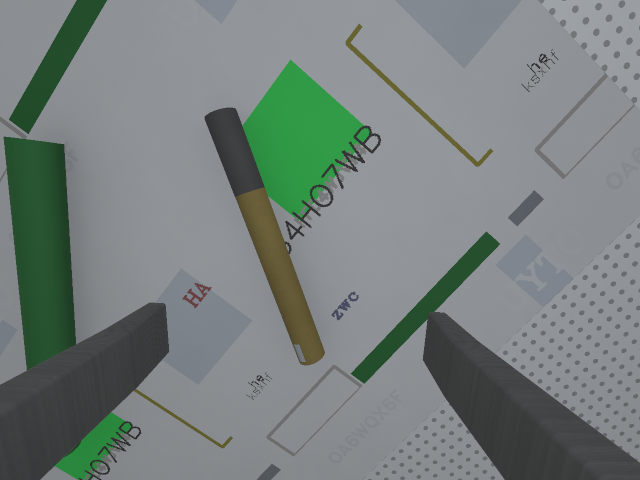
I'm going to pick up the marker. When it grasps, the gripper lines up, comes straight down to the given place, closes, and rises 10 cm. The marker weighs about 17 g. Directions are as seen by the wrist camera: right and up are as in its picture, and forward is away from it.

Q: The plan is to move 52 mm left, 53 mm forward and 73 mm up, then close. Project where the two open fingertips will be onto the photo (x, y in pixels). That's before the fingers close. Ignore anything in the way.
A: (119, 155) and (287, 161)

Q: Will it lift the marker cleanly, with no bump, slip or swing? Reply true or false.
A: true

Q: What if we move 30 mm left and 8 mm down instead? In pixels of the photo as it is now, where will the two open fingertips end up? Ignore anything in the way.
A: (77, 353) and (335, 361)

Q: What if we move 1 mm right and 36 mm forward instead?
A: (211, 304) and (399, 310)

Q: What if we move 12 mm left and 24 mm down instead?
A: (132, 400) and (390, 408)
